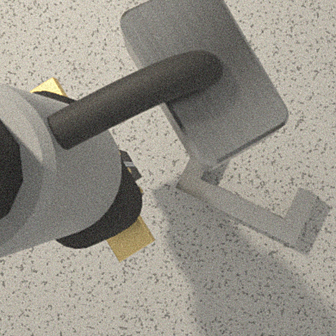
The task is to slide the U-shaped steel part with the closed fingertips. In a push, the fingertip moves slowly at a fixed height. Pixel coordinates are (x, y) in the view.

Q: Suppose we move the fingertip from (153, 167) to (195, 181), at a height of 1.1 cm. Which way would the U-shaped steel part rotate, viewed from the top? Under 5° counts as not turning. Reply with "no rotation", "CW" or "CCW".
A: no rotation
